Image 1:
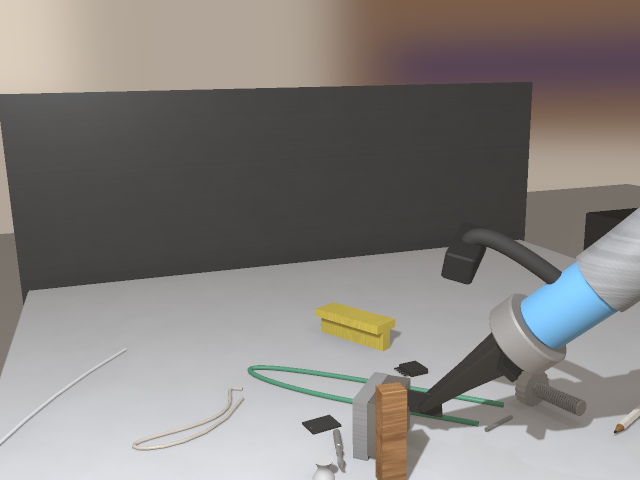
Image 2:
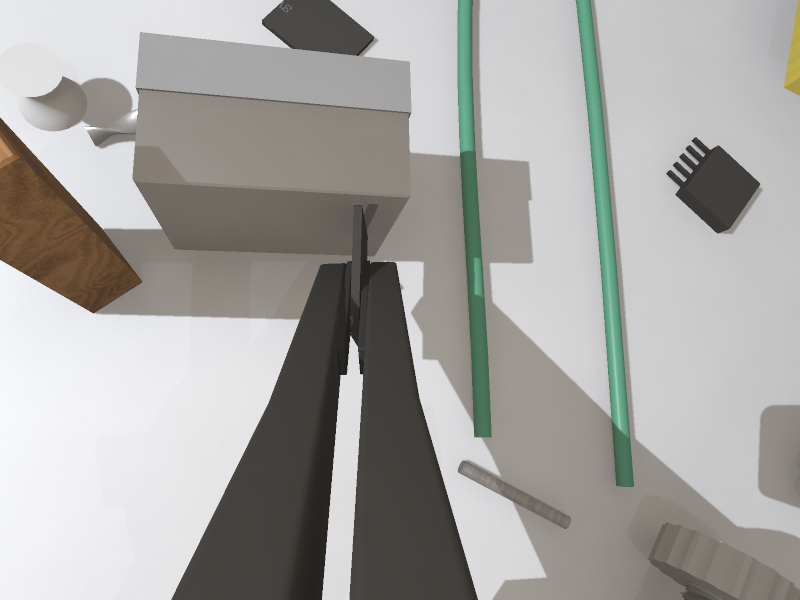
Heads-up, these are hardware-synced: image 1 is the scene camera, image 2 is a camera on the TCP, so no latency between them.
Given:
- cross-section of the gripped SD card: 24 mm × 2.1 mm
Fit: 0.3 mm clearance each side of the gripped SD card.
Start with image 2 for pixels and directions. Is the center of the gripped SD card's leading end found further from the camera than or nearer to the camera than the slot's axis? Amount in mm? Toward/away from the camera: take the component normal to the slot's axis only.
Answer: 0.3 mm nearer
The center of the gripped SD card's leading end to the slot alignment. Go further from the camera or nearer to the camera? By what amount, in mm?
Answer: 0.3 mm further
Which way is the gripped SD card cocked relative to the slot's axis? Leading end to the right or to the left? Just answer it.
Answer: Right
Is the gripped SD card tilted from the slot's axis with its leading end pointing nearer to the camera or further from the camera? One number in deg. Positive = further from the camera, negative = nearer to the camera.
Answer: 0
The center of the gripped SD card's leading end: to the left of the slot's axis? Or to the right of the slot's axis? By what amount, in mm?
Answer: 1.3 mm left
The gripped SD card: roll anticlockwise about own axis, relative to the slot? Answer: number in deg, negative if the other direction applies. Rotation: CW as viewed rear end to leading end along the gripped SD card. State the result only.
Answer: 12
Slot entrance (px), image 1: [408, 399]
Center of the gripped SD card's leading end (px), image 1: [408, 400]
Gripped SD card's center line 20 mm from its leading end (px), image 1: [429, 404]
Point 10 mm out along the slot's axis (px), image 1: [418, 401]
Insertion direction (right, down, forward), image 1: [-0.92, -0.07, 0.39]
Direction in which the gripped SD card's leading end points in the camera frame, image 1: [-0.90, -0.09, 0.43]
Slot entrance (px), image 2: [366, 221]
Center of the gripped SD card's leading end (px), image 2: [361, 221]
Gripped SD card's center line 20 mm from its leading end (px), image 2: [359, 295]
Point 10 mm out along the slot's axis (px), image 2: [366, 257]
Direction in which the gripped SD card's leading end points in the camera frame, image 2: [0.01, -0.98, 0.20]
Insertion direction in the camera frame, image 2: [-0.03, -0.98, 0.21]
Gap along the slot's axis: 0.2 mm
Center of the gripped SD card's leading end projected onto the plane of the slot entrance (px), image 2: [361, 220]
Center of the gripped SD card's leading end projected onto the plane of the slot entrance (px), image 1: [408, 400]
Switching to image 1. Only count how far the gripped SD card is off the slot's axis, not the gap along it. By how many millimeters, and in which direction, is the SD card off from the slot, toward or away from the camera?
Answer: 1.2 mm toward the camera
